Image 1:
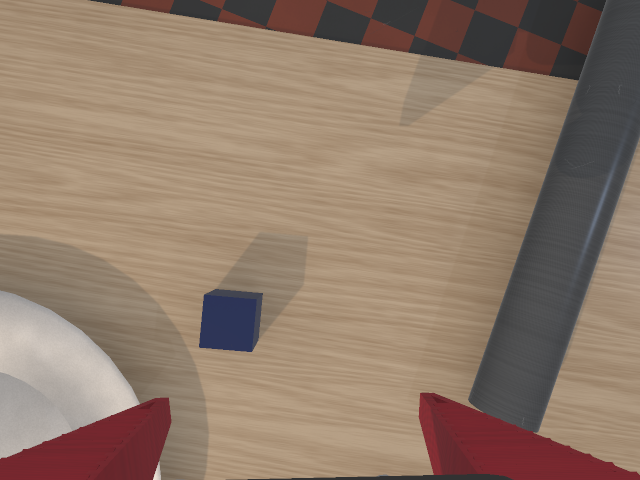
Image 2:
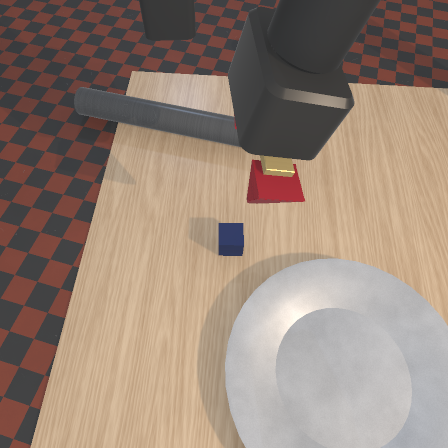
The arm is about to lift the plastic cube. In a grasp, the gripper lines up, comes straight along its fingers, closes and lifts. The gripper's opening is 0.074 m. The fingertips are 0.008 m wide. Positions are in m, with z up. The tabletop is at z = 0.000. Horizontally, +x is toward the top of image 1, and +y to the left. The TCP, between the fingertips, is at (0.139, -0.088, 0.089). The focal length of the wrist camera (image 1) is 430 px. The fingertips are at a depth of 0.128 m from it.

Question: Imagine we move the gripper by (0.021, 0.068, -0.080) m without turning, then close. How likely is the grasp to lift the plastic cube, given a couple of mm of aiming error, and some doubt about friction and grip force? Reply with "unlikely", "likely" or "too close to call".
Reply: unlikely
